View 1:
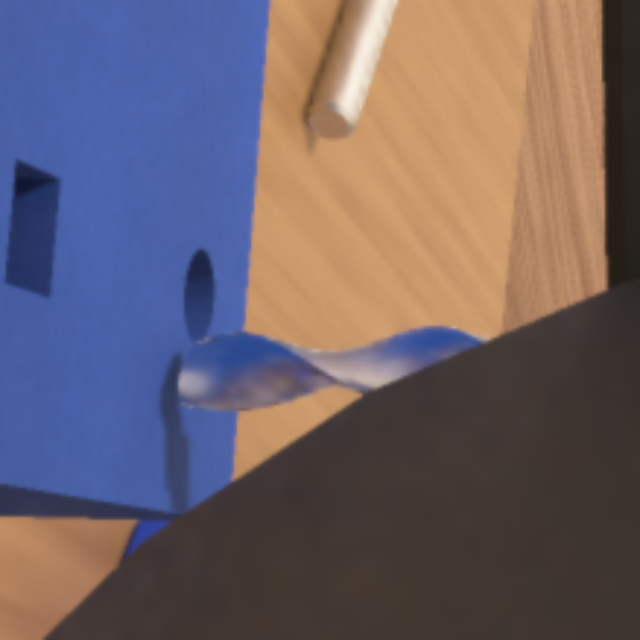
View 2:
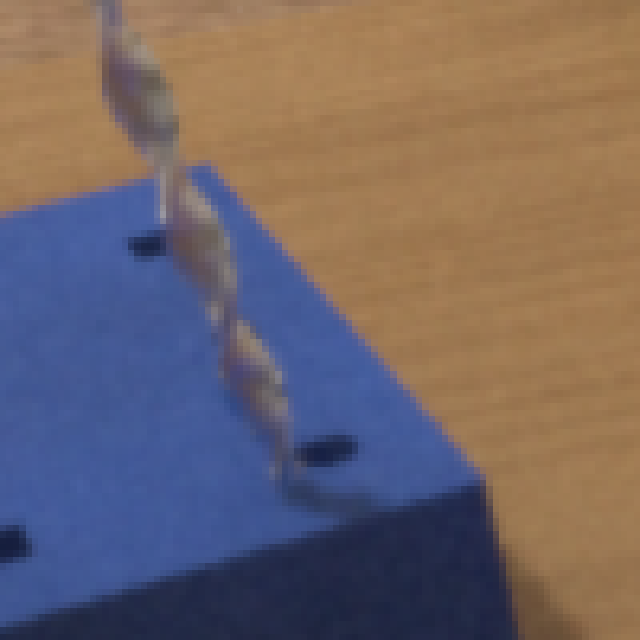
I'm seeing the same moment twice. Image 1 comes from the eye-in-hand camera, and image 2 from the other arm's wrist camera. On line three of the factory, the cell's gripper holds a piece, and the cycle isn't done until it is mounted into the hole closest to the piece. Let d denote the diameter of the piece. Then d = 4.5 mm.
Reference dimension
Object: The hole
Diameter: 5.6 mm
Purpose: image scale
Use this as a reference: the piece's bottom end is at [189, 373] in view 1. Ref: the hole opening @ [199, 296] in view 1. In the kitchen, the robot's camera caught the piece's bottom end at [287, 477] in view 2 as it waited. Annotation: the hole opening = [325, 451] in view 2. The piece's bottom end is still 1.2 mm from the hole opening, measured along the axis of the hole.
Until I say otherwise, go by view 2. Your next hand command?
Swing the piece's tail end 5.9° to the right, pivoting on its leading end. Move the piece 3.3 mm to the right and 5.6 mm further from the camera. Then guide it straight in.
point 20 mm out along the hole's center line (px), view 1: [537, 305]
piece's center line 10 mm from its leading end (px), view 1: [359, 367]
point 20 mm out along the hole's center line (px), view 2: [263, 211]
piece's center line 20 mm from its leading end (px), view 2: [192, 234]
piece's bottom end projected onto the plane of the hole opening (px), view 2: [290, 490]
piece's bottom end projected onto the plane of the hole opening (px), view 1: [169, 372]
